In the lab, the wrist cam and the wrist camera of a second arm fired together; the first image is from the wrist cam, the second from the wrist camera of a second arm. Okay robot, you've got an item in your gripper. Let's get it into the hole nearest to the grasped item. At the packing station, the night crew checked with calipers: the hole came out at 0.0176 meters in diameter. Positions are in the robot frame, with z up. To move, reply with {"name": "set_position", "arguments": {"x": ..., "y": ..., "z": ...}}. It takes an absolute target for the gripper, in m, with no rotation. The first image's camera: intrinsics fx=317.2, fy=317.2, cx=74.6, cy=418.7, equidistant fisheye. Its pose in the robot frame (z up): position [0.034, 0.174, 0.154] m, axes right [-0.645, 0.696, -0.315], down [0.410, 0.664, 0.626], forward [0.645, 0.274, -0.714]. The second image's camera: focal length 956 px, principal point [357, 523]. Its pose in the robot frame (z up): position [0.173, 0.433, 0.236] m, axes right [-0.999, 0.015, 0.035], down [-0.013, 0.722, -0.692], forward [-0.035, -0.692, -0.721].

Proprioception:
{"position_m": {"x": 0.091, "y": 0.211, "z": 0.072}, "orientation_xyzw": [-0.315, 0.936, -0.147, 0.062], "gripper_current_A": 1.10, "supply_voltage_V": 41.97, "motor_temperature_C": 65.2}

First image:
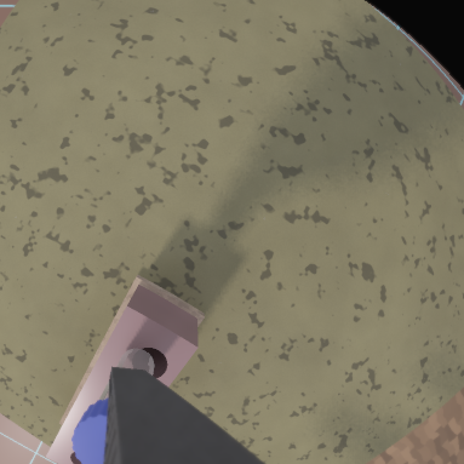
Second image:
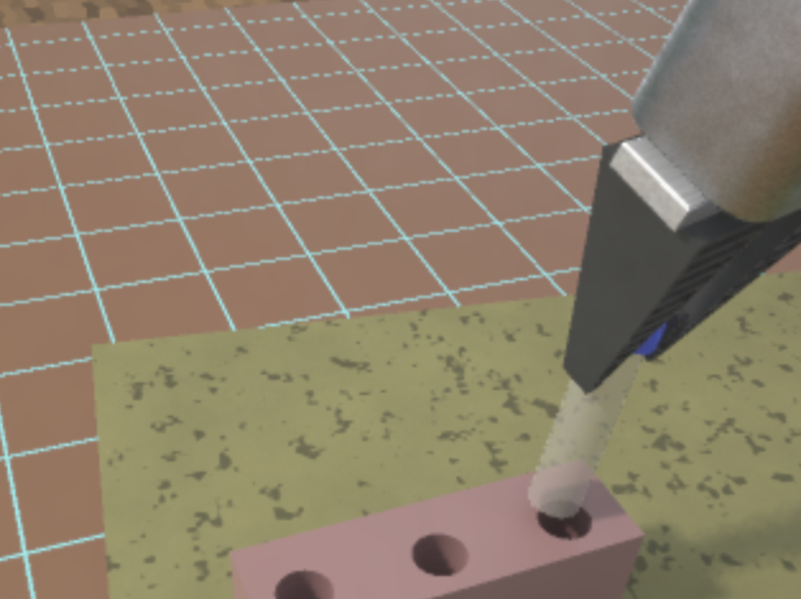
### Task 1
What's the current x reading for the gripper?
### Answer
0.091

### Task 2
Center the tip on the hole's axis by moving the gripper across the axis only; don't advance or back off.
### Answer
{"name": "set_position", "arguments": {"x": 0.087, "y": 0.215, "z": 0.072}}
